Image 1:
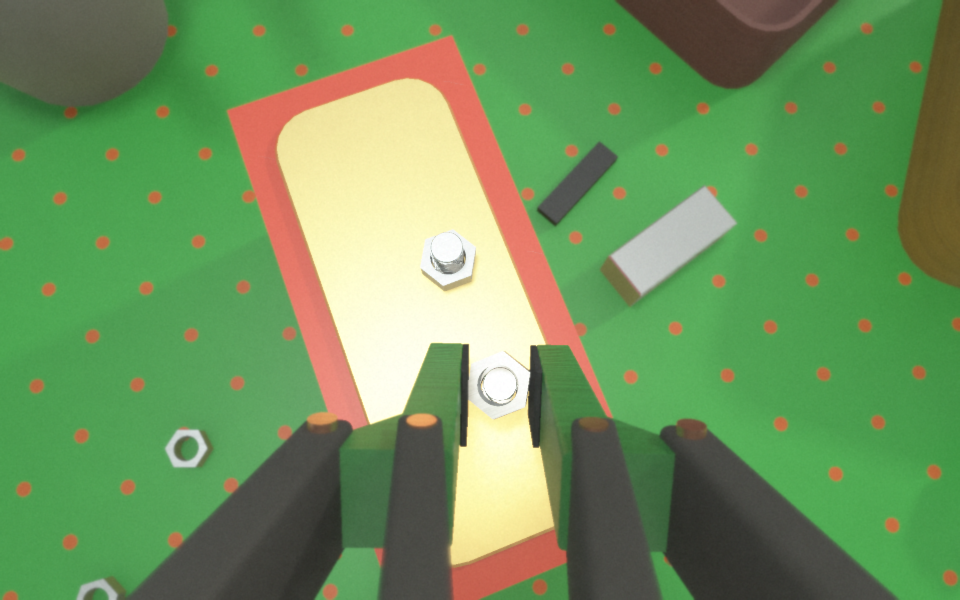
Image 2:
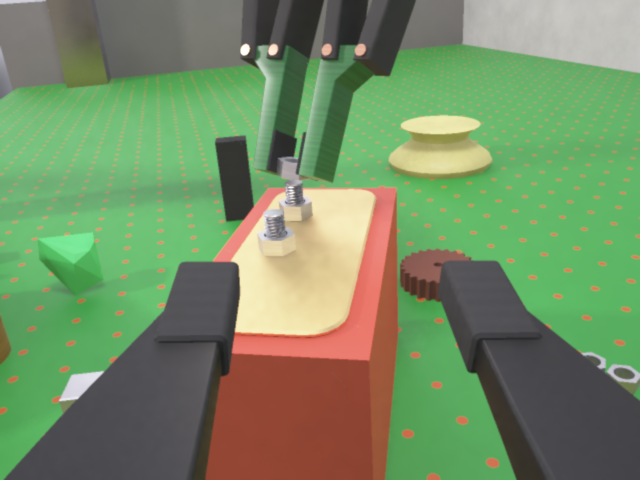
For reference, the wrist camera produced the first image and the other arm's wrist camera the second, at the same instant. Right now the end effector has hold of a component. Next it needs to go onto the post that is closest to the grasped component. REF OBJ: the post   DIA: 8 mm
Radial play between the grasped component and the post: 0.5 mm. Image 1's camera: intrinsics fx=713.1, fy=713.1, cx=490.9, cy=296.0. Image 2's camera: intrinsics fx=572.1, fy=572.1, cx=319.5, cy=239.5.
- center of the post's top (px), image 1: (500, 383)
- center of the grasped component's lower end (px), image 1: (500, 383)
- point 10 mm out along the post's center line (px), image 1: (501, 378)
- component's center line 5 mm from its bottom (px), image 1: (498, 384)
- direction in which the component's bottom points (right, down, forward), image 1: [0.09, 0.06, 0.99]
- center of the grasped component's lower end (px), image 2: (293, 176)
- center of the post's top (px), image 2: (293, 182)
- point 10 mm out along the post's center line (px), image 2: (291, 159)
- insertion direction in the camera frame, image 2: [0.06, 0.91, 0.41]
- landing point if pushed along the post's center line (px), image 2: (293, 182)
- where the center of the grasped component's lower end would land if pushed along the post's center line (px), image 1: (500, 384)
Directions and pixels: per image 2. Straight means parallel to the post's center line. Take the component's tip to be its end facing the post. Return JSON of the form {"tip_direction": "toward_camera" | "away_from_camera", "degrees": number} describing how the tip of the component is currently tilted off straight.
{"tip_direction": "toward_camera", "degrees": 4}
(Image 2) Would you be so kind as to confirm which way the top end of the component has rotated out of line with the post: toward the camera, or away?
Away
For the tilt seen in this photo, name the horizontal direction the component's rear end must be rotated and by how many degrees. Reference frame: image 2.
Left, 11°
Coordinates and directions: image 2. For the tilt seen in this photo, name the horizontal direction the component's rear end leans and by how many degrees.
Right, 11°
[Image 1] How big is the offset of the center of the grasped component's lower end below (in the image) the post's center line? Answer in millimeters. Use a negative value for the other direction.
0.2
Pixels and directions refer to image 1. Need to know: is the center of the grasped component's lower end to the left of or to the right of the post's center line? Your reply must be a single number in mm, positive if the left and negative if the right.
0.0
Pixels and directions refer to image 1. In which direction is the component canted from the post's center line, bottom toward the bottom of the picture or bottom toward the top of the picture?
up
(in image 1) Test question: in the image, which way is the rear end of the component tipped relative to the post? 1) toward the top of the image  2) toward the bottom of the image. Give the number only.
2
